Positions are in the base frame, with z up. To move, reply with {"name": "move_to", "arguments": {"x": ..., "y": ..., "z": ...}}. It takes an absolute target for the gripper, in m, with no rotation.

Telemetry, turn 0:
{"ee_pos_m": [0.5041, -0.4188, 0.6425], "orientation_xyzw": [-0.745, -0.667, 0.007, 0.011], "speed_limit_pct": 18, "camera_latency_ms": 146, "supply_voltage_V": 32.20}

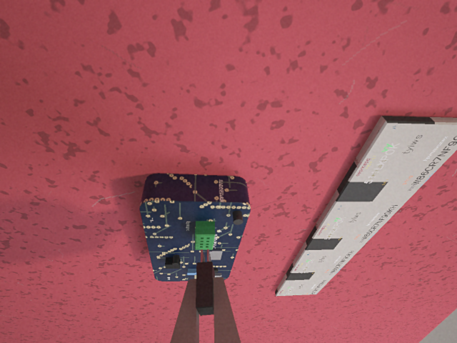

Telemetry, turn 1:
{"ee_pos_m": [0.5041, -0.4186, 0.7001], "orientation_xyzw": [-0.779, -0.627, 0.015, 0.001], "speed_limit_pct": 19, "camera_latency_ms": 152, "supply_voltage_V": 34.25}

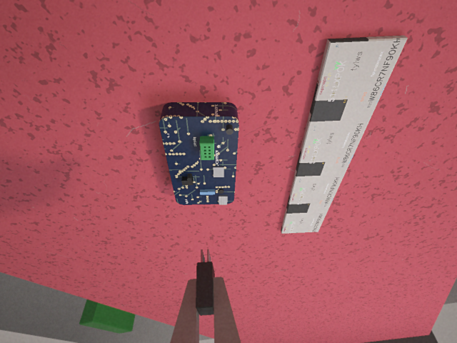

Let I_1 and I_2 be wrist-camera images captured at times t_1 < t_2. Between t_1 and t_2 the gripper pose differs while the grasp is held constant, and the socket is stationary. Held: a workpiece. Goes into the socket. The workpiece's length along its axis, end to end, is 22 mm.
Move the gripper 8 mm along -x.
{"name": "move_to", "arguments": {"x": 0.4961, "y": -0.4186, "z": 0.7001}}
